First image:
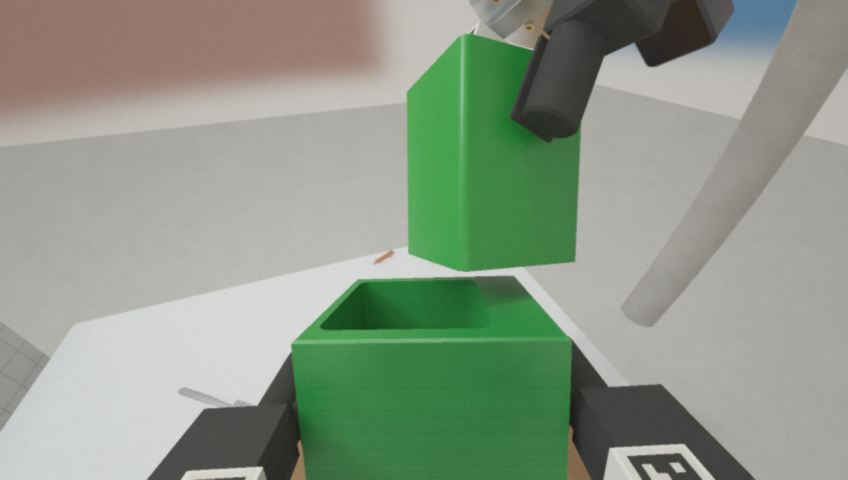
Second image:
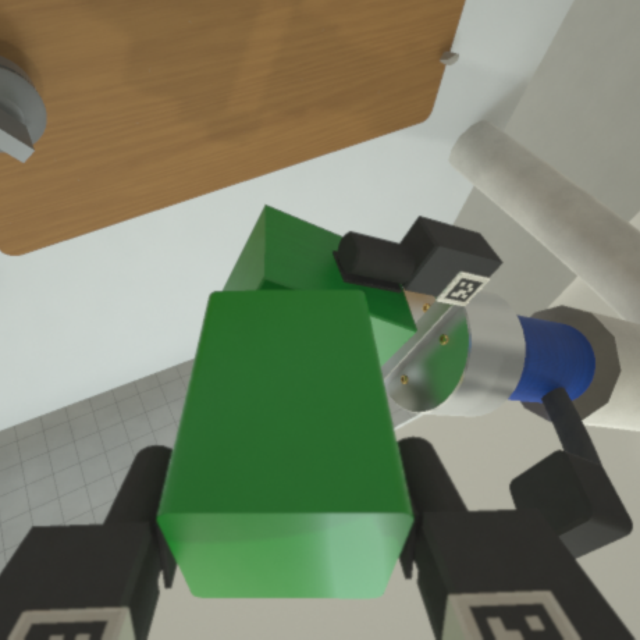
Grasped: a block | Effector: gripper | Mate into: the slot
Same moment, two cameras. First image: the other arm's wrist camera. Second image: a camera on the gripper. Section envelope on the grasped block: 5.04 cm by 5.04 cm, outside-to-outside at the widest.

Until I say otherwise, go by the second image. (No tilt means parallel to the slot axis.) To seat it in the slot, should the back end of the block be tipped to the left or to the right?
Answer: right

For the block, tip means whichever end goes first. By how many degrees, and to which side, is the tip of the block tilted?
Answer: 2° to the right

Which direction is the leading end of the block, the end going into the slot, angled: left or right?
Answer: right

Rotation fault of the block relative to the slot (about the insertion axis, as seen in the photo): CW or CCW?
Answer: CCW

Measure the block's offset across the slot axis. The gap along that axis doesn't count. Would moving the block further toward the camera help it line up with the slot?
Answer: No

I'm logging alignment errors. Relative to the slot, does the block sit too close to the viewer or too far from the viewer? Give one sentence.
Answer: It sits too close to the viewer.

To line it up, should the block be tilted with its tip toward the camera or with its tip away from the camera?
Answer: Tilt it 3° with its tip toward the camera.

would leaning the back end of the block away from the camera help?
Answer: yes
